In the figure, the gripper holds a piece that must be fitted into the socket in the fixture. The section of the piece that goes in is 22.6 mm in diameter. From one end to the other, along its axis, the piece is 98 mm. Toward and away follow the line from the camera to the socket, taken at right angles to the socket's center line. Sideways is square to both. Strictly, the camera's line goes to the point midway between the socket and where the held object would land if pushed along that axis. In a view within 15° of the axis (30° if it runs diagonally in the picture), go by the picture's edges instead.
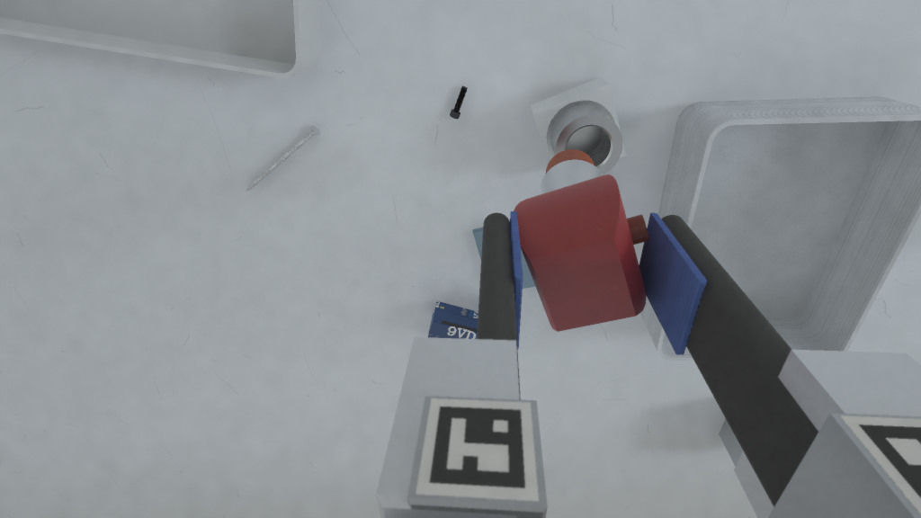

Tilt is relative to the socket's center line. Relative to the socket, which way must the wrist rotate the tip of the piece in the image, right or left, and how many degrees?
Left, 4.8 degrees
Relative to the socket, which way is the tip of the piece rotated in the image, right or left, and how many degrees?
Right, 4.8 degrees
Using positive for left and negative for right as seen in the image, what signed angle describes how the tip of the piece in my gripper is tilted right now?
-4.8°
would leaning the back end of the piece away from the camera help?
yes
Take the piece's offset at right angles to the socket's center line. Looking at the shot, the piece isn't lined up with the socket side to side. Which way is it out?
Left
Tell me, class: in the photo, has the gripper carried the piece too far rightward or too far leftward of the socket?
It has carried it too far leftward.
